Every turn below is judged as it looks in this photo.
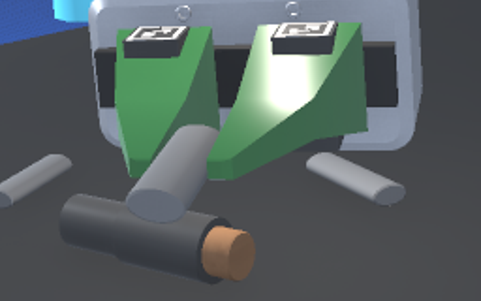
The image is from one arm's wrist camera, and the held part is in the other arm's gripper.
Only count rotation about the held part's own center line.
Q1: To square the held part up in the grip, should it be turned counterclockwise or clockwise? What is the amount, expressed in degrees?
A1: 9 degrees counterclockwise
